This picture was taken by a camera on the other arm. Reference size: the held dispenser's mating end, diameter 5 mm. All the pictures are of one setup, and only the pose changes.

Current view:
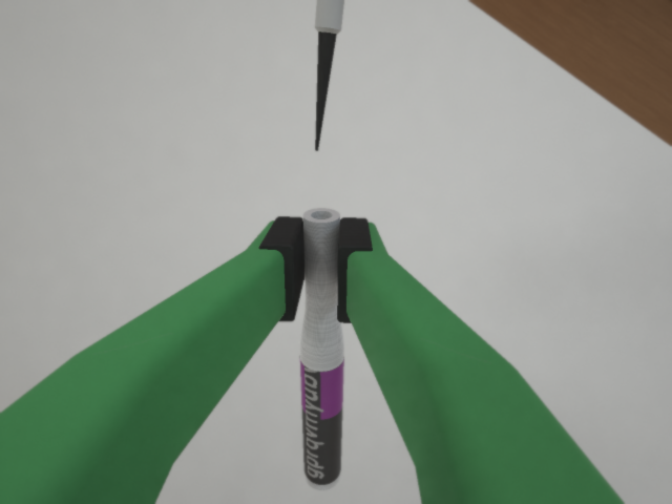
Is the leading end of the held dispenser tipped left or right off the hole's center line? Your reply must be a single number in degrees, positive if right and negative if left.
-6

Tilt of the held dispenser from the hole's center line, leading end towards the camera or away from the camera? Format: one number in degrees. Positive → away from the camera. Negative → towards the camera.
-6

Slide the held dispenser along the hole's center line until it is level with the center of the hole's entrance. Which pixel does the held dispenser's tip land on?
(317, 217)

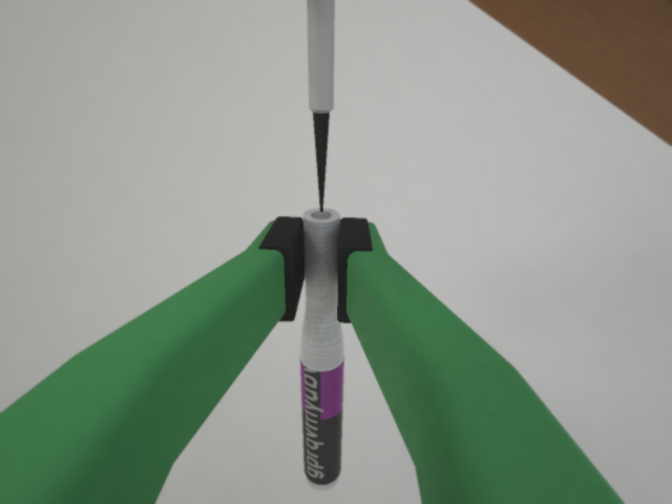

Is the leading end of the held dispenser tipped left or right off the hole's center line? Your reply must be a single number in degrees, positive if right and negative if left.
0

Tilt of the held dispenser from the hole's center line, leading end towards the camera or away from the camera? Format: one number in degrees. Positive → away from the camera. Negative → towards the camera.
0

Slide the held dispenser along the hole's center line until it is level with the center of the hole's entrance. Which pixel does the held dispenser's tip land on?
(321, 215)

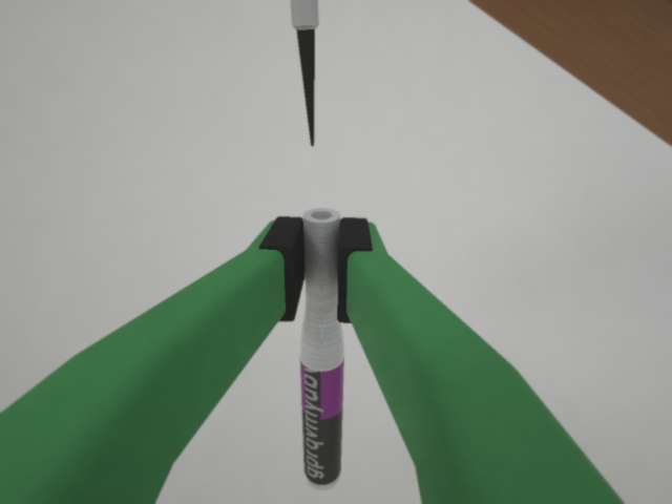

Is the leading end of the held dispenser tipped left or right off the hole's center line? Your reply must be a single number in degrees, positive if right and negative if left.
3

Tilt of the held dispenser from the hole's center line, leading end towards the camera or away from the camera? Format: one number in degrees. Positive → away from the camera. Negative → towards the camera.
0

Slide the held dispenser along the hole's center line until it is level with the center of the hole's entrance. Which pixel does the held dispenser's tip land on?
(313, 213)

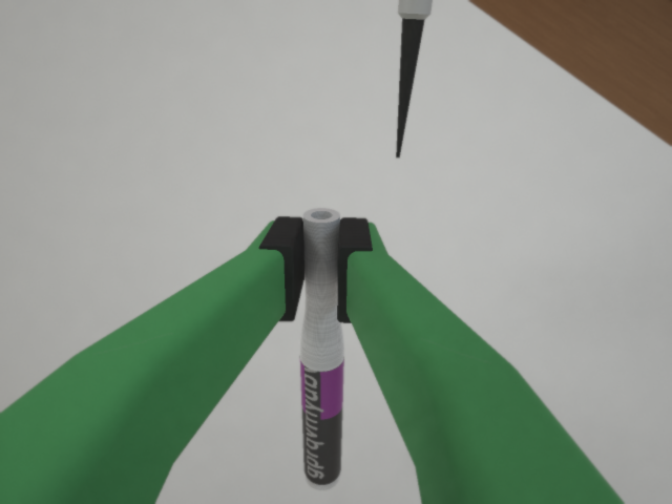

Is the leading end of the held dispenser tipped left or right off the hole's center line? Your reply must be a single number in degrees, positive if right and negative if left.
-2

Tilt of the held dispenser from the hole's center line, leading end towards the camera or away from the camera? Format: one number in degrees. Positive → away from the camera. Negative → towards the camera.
1

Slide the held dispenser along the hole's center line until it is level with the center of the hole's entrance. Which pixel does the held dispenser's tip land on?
(390, 243)

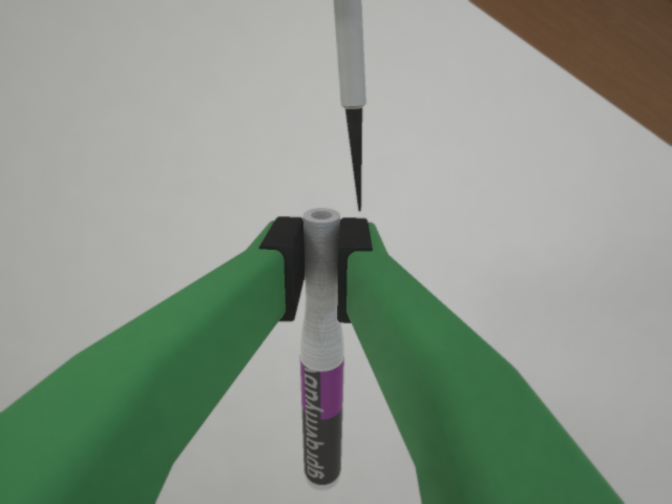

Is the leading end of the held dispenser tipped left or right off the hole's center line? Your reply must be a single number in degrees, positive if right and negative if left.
5

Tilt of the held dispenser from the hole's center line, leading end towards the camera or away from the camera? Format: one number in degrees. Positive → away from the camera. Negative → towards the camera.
-1

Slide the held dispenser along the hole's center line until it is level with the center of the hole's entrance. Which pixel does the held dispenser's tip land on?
(359, 218)
